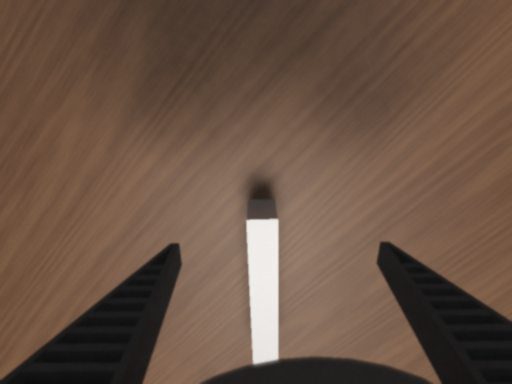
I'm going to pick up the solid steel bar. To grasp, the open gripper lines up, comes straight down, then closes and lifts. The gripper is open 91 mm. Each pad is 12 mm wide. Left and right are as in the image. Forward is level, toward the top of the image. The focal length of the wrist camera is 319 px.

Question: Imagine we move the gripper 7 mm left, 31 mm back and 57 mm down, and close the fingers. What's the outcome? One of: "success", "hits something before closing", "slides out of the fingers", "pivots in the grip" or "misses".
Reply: success
